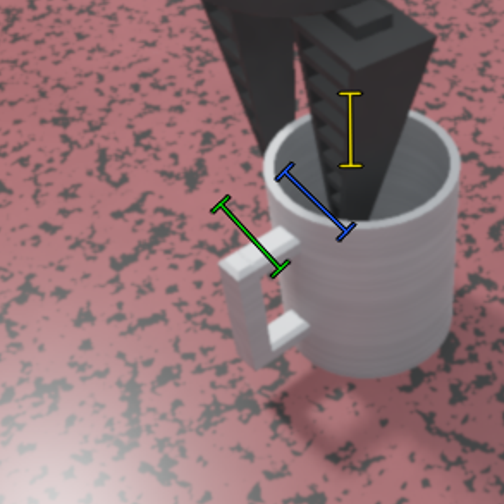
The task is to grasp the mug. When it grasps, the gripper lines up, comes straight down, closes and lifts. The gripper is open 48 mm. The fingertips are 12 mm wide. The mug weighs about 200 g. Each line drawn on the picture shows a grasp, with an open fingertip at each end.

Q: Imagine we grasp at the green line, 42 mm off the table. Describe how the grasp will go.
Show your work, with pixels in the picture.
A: Open fingertips: [220, 204] and [280, 268]
Way in: a finger hits the mug at [268, 187].
Answer: A finger hits the mug on the way in.
